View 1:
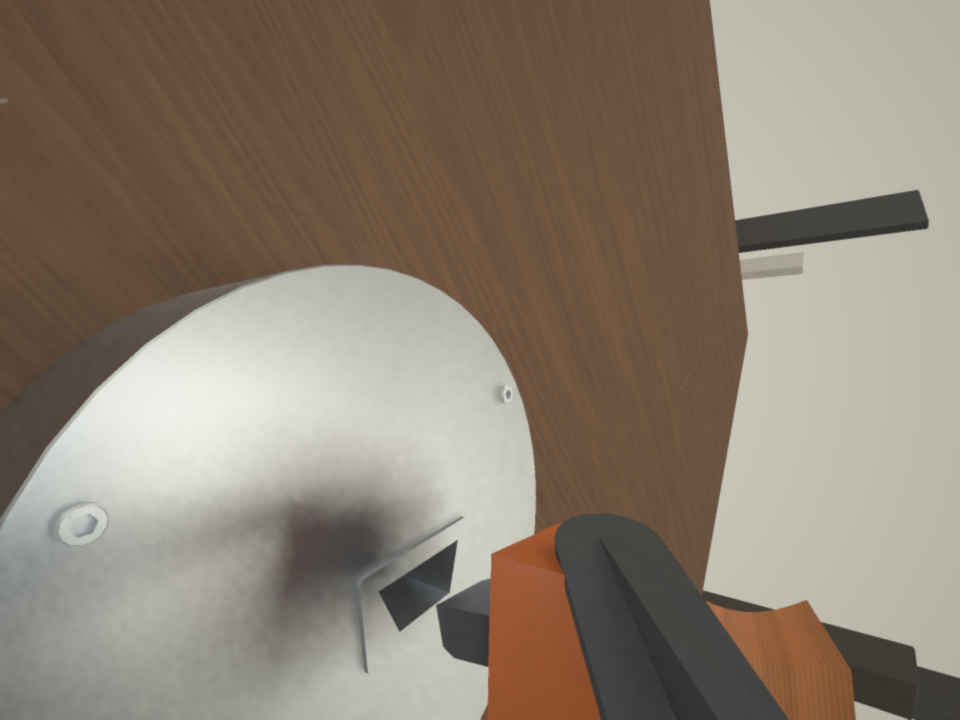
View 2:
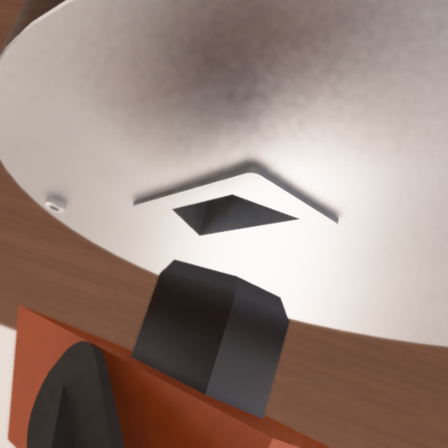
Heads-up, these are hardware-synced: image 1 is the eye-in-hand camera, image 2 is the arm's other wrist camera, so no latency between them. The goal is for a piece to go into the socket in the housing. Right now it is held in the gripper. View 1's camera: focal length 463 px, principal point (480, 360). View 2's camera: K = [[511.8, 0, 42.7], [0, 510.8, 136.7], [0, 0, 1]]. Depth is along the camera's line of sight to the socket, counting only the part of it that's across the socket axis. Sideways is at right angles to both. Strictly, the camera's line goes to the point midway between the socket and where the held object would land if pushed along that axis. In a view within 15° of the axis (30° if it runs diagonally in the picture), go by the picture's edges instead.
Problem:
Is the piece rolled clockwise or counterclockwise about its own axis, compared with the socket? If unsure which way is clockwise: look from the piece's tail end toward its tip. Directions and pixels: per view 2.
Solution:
clockwise
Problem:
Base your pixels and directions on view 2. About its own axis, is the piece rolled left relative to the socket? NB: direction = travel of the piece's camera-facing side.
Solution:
no
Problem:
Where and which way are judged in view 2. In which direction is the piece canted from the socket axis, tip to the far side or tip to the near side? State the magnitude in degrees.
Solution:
near side, 9 degrees
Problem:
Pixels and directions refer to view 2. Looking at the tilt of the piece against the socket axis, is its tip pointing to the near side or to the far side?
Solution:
near side
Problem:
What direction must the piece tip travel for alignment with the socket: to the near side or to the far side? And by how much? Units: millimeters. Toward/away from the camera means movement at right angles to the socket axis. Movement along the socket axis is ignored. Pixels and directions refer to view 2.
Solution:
far side, 2.4 mm
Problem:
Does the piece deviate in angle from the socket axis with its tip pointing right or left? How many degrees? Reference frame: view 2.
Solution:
right, 6 degrees
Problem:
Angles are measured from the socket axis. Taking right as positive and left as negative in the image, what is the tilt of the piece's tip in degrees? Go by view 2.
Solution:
6°
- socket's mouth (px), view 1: (424, 587)
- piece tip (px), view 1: (459, 613)
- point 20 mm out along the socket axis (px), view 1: (493, 614)
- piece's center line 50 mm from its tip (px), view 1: (723, 669)
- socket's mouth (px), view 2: (222, 215)
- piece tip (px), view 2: (216, 275)
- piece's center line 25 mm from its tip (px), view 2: (172, 414)
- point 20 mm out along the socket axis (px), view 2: (201, 314)
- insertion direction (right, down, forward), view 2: [0.34, -0.83, 0.44]
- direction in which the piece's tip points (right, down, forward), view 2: [0.39, -0.88, 0.26]
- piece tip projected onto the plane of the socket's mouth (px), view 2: (229, 212)
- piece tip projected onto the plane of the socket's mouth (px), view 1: (416, 595)
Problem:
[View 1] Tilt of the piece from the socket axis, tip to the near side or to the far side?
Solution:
near side
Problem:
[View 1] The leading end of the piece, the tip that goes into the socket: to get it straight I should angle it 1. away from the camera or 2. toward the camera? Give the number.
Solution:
1
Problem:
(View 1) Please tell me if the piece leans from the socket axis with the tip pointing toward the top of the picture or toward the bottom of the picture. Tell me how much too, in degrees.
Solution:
down, 8 degrees
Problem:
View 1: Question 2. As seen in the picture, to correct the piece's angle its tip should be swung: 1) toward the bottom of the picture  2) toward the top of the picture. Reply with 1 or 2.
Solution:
2
